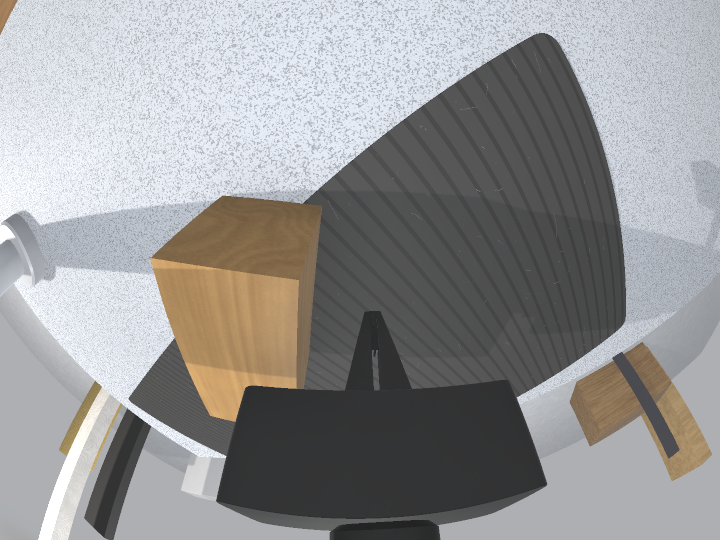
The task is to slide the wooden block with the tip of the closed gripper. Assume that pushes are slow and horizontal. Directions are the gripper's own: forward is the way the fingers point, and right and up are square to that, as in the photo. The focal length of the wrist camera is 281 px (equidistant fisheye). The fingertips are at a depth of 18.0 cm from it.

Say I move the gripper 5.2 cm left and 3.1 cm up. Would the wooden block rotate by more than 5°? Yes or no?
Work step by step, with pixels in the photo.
The push goes from [372, 314] to [285, 275].
In the photo, it goes mostly left.
The center of mass is at [255, 323]. Projected to the push's height, it's at [264, 300].
The push's line passes above the center of mass.
Pushing left, above the center of mass, turns it counterclockwise.
Answer: Yes

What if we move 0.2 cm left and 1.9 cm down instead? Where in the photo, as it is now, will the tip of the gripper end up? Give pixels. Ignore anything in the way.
[369, 335]
